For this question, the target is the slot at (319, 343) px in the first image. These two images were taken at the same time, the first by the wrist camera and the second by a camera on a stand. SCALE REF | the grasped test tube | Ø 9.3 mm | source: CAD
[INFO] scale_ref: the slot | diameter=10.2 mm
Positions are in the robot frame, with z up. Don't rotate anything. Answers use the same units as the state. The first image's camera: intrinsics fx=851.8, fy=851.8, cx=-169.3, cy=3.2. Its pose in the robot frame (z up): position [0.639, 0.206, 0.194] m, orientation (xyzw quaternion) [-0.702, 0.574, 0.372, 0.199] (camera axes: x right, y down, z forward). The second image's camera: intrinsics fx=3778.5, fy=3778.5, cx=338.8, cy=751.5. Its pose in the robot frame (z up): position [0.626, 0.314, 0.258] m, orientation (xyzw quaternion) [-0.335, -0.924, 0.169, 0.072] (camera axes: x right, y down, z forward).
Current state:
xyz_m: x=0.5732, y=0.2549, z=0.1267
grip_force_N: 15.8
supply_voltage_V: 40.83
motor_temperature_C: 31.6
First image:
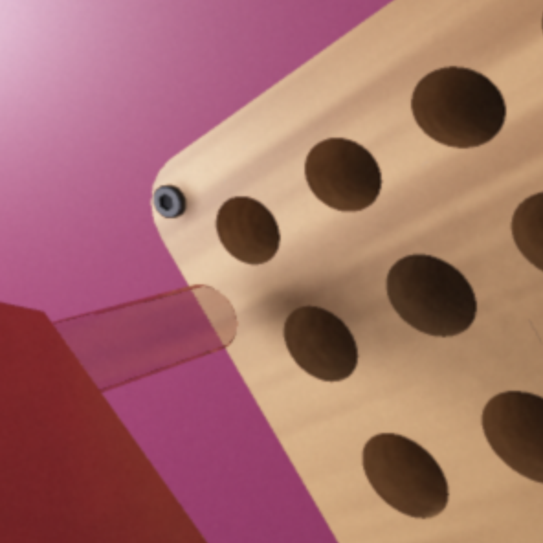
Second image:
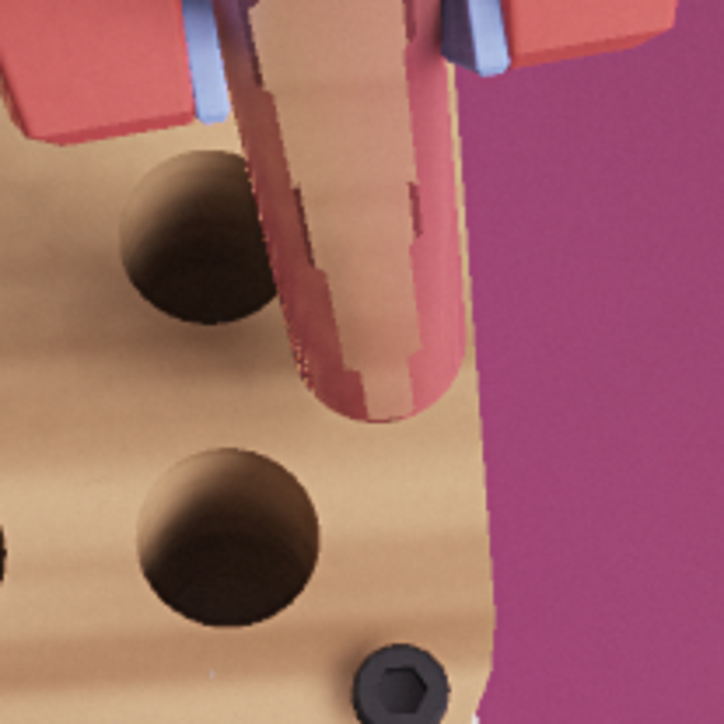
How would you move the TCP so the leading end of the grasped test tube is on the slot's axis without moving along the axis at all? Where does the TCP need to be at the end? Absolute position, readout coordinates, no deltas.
x=0.5751, y=0.2429, z=0.1284
